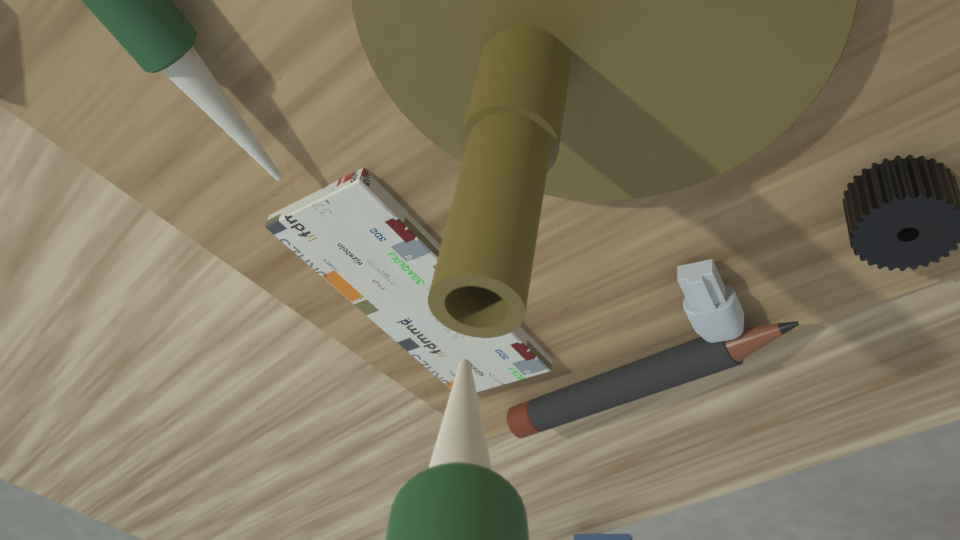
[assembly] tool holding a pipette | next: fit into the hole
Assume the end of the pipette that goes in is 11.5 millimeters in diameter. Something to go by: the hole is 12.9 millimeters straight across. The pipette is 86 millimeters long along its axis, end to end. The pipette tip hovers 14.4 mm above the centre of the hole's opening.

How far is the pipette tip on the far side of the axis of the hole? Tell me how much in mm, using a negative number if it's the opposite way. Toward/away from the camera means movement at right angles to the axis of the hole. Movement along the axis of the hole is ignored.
-0.2
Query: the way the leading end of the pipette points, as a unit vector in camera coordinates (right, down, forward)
[0.00, -0.31, 0.95]
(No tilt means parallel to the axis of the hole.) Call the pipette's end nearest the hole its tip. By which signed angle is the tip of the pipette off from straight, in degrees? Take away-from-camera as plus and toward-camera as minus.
+31.3°
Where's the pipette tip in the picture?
(464, 365)
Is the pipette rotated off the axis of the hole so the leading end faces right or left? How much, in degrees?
Left, 3.8 degrees
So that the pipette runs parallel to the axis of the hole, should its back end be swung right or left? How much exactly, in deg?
Left, 3.8 degrees
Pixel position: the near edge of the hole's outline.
(480, 287)
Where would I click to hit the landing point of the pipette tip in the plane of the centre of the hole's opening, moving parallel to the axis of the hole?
(476, 306)
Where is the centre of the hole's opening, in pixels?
(476, 307)
